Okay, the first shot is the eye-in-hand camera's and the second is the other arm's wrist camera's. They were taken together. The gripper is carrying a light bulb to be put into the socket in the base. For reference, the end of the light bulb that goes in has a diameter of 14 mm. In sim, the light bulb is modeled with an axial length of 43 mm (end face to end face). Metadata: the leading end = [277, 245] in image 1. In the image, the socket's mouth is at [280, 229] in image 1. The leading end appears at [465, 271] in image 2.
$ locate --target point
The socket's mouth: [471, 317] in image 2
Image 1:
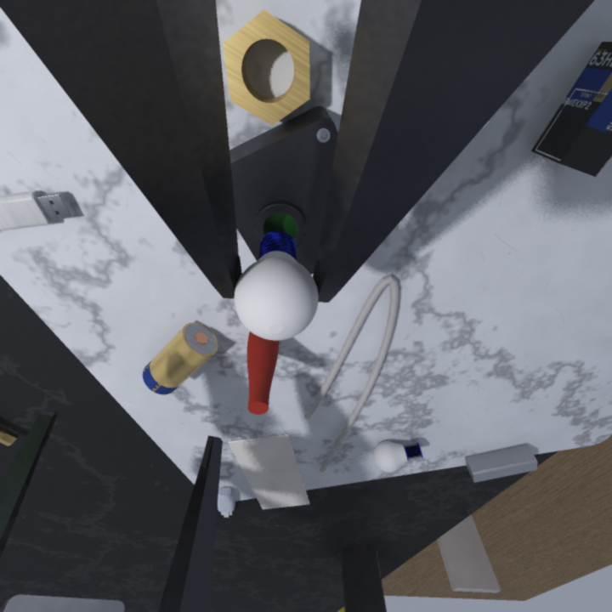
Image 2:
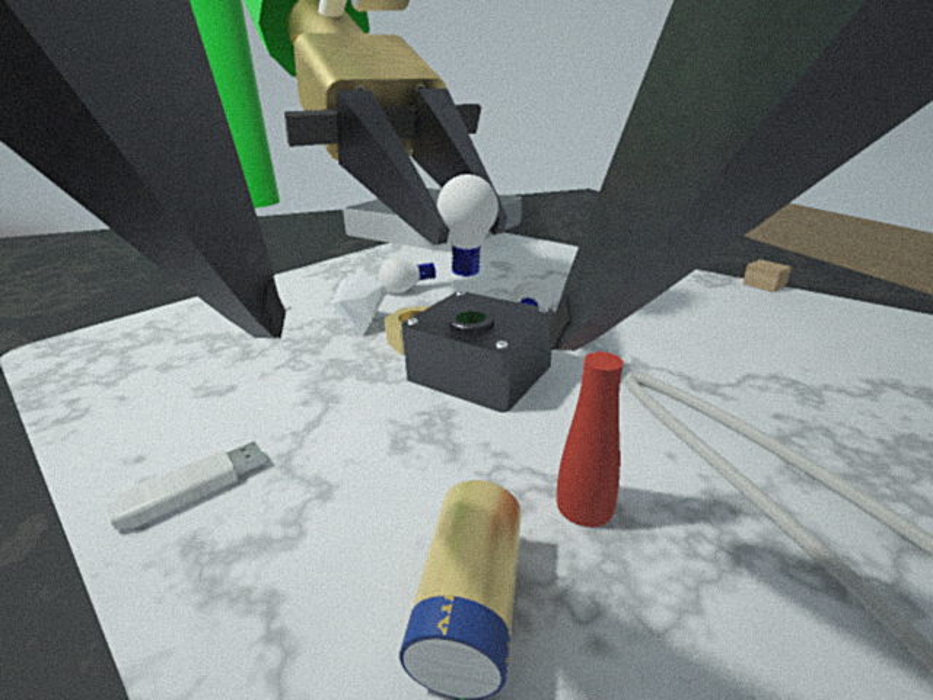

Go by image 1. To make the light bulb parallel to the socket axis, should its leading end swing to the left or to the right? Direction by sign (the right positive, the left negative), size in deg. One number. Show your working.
Leading end at [277, 245]
30 mm back along its center line: [276, 297]
If it were straight, that would be at [275, 290]
The difference has a component of 1.1 px to the right
At about 3.17 px/mm, that's 1.1 / 3.17 = 0.3 mm
Its back end leans asin(0.3 / 30) = 1° that way, so its leading end points to the left
Final answer: 1

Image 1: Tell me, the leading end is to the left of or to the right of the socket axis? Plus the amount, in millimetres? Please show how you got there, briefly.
Leading end at [277, 245], socket at [280, 229]
Gap along the axis ≈ 22.7 mm
Pushed straight in, it lands at [279, 221]
Its miss has a component of 1.8 px to the left
Scale that way ≈ 2.29 px/mm
Offset = 1.8 / 2.29 = 0.8 mm
Final answer: Left, 0.8 mm

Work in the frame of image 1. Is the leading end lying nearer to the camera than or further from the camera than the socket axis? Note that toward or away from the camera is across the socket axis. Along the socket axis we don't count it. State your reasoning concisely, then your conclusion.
Image 1: leading end at [277, 245], socket at [280, 229]
Image 2: leading end at [465, 271], socket at [471, 317]
Let g be the gap along the axis, d the offset away from image 1's camera, and s the offset to the right in image 1
s ≈ -0.8 mm
In image 1 it looks 6.2 mm out along the axis: 0.42 g + 0.91 d + 0.01 s = 6.2
In image 2 it looks 21.9 mm out along the axis: 0.91 g - 0.36 d + 0.2 s = 21.9
Solving: g = 22.8 mm, d = -3.7 mm
Final answer: Nearer

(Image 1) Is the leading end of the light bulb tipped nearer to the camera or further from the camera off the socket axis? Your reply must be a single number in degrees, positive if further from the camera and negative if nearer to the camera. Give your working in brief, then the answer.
If it were straight, the light bulb would be seen about 27° from end-on
It's seen about 33° from end-on
Its back end leans 33 - 27 = 6° further from the camera, so its leading end points nearer to the camera
Final answer: -6
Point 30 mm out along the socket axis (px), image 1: [279, 263]
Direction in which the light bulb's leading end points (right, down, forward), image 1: [-0.05, -0.68, 0.73]
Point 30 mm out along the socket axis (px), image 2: [470, 258]
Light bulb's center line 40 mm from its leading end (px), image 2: [468, 184]
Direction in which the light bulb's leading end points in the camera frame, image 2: [-0.03, 0.84, 0.55]
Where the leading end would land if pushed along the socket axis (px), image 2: [466, 315]

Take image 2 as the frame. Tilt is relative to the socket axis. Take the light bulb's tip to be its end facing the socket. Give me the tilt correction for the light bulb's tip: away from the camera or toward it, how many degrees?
Toward the camera, 5°

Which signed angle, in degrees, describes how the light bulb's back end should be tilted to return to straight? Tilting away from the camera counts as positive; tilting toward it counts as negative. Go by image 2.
+5°
